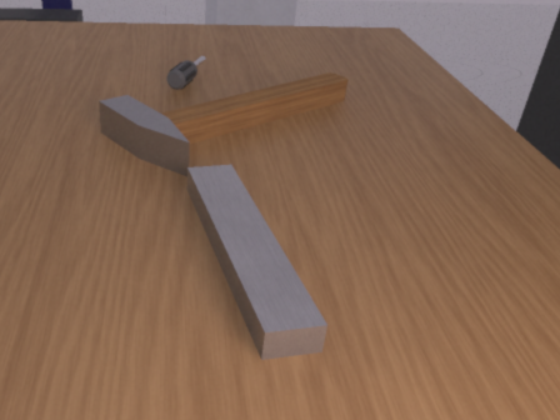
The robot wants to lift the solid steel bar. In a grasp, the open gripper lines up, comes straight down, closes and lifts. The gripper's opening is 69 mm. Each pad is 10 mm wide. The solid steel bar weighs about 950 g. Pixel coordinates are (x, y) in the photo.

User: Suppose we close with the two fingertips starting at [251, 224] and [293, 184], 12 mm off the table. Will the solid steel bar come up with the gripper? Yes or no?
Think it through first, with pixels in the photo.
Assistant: Way in: a finger hits the solid steel bar at [246, 215].
Answer: No
